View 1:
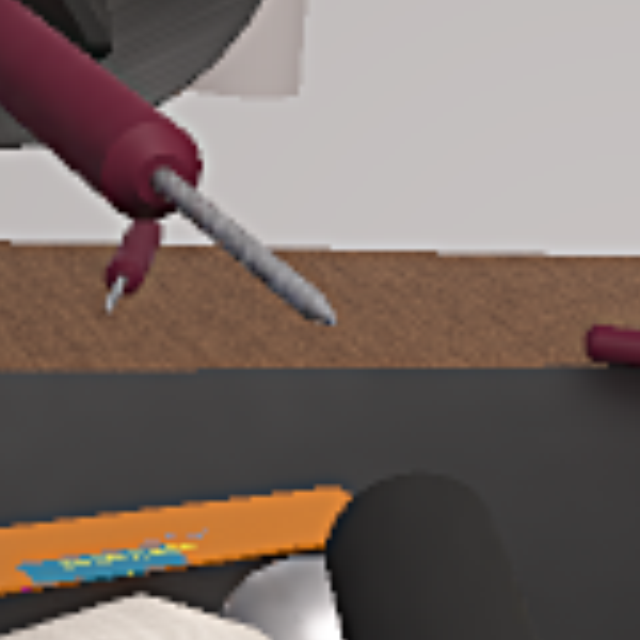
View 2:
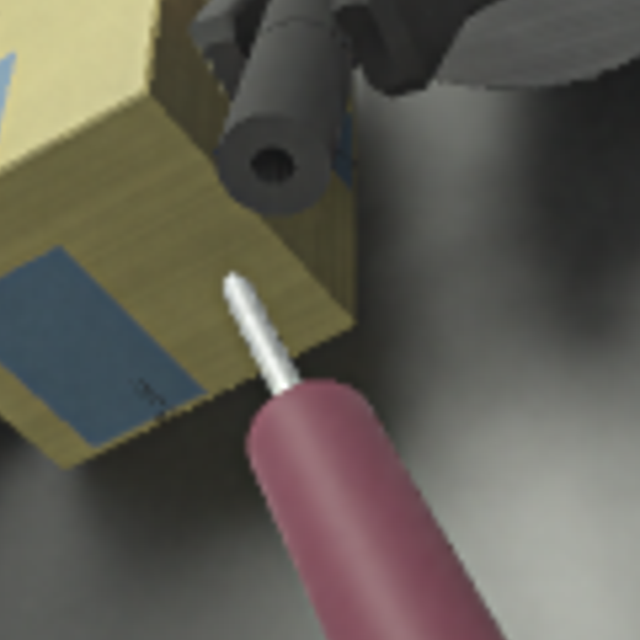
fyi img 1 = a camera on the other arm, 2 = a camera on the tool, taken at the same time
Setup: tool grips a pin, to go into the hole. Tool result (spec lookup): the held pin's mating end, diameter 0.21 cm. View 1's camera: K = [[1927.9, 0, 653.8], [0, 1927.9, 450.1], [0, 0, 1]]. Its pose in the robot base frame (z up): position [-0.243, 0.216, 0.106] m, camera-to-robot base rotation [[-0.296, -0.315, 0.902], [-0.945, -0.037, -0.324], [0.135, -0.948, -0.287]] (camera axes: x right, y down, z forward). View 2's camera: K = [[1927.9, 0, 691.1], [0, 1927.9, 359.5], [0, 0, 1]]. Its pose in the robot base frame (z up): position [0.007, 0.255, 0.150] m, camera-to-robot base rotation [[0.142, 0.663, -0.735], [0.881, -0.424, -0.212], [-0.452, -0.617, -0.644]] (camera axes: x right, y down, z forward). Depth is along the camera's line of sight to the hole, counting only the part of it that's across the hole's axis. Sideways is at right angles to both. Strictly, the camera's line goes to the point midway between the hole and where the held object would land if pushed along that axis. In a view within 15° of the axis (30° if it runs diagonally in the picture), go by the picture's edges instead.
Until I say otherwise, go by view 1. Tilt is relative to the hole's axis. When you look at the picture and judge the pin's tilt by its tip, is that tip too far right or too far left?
The tip is too far right.
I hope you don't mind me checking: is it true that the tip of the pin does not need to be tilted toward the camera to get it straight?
No
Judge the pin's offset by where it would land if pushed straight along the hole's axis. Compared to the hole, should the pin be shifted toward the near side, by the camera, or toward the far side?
Toward the far side, 2.8 mm.
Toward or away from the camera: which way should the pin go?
Away from the camera
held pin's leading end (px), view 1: (335, 324)
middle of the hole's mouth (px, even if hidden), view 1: (412, 547)
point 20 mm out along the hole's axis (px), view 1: (364, 389)
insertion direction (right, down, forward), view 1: [0.26, 0.49, -0.83]
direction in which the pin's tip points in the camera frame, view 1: [0.59, 0.44, -0.68]
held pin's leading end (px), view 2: (230, 275)
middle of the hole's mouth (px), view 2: (273, 166)
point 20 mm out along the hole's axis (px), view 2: (240, 275)
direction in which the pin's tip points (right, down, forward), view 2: [-0.38, -0.38, 0.85]
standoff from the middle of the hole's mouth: 25.1 mm
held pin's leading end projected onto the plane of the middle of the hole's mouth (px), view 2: (273, 137)
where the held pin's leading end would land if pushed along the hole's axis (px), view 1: (390, 513)
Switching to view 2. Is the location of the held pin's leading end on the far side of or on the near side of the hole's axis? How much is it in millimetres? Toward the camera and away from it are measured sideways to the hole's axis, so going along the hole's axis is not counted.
2.7 mm to the near side
